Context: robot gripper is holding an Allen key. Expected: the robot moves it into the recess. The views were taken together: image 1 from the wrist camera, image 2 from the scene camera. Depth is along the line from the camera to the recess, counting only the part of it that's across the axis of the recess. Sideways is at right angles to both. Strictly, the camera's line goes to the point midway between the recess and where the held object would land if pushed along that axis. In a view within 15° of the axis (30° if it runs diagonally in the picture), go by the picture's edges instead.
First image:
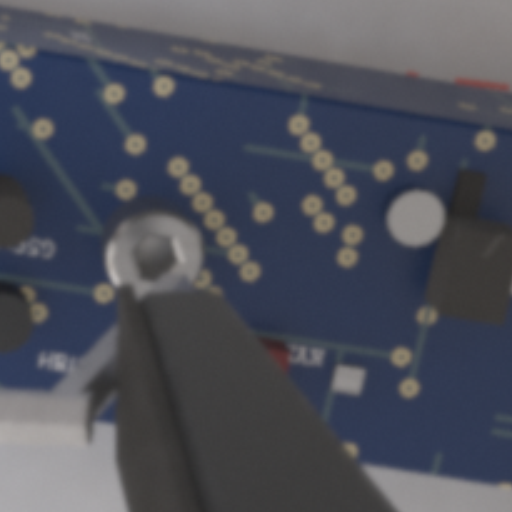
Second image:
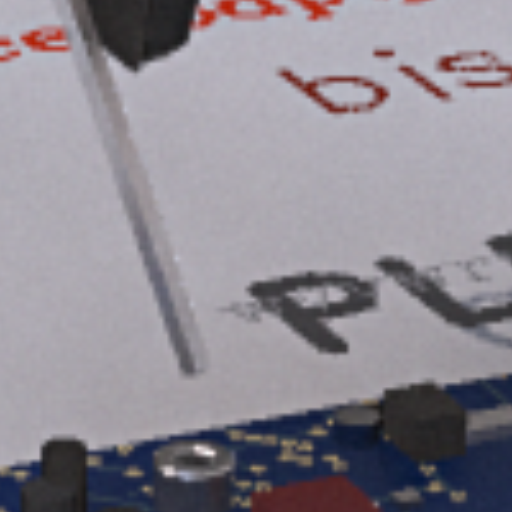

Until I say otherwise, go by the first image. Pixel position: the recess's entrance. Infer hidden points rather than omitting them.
(156, 258)
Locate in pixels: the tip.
(175, 291)
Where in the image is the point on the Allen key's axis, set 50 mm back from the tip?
(63, 417)
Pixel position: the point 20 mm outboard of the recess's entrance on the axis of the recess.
(194, 327)
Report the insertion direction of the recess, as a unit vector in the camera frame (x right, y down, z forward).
[-0.02, -0.25, 0.97]
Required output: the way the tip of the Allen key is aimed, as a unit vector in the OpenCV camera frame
[0.27, -0.12, 0.96]
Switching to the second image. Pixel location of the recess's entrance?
(193, 456)
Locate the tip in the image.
(196, 369)
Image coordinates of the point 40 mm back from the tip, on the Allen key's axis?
(81, 33)
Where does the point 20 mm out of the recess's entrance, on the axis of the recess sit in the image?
(198, 279)
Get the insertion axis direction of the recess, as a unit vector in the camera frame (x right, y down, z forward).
[-0.03, 0.93, 0.37]
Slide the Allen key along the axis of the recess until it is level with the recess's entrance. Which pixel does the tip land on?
(194, 456)
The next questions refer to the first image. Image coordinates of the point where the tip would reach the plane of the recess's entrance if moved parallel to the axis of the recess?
(157, 258)
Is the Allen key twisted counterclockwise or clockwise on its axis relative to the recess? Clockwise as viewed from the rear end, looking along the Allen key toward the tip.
Counterclockwise
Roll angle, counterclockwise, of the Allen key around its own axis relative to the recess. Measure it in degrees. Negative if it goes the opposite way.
12
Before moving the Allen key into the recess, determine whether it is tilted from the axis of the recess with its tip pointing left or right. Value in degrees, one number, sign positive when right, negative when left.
12
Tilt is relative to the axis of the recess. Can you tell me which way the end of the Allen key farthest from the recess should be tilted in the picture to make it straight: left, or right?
Right
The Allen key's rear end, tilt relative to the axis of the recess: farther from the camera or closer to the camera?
Closer
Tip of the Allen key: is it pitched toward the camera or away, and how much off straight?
Away, 14°
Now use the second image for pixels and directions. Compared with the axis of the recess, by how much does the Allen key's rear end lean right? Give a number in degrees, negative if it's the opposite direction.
-18
